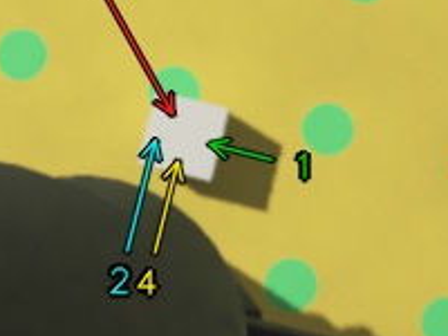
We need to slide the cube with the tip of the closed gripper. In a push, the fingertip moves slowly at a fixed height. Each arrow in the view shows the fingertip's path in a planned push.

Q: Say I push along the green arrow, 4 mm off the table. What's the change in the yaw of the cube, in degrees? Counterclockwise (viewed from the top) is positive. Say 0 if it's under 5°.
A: 0
